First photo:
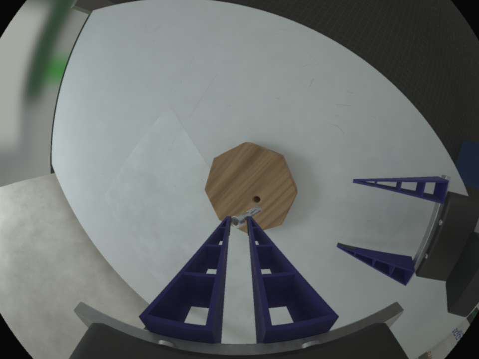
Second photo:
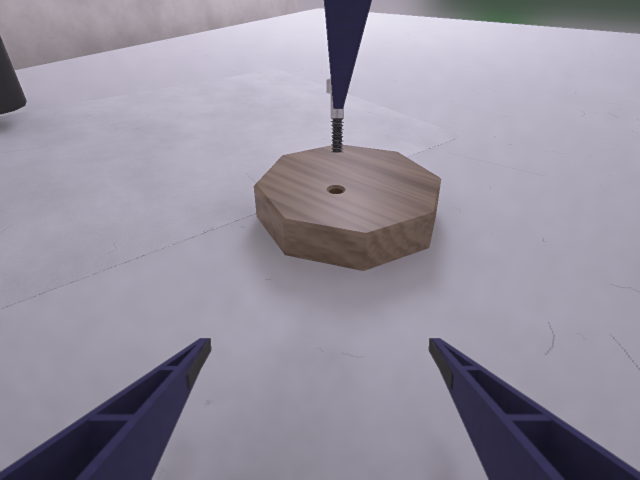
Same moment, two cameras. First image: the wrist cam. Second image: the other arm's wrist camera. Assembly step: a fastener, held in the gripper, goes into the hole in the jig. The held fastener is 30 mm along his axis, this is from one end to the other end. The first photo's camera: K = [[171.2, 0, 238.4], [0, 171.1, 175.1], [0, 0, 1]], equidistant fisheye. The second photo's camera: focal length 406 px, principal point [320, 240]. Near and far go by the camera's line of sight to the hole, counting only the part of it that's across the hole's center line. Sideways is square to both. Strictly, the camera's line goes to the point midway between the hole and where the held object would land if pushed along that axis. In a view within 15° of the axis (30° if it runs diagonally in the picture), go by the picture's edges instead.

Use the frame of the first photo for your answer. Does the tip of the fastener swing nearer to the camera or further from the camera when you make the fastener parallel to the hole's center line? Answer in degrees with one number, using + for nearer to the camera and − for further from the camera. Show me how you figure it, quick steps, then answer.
Tip at [258, 209]
30 mm back along its center line: [235, 222]
If it were straight, that would be at [250, 226]
The difference has a component of 5.7 px further from the camera
At about 1.24 px/mm, that's 5.7 / 1.24 = 4.6 mm
Its tail end leans asin(4.6 / 30) = 9° that way, so its tip points nearer to the camera
=> -9

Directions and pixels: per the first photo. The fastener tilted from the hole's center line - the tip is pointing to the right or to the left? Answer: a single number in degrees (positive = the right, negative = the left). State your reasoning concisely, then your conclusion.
Tip at [258, 209]
30 mm back along its center line: [235, 222]
If it were straight, that would be at [250, 226]
The difference has a component of 14.9 px to the left
At about 1.46 px/mm, that's 14.9 / 1.46 = 10.2 mm
Its tail end leans asin(10.2 / 30) = 20° that way, so its tip points to the right
=> 20
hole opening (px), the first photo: [256, 200]
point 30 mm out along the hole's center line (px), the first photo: [249, 212]
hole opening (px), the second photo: [335, 189]
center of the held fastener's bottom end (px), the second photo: [337, 152]
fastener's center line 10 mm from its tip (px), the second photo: [337, 128]
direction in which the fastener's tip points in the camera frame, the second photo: [0.01, 0.97, 0.24]
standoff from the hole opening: 20.9 mm
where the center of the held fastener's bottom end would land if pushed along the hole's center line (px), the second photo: [335, 195]
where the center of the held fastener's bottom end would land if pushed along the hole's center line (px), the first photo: [262, 201]
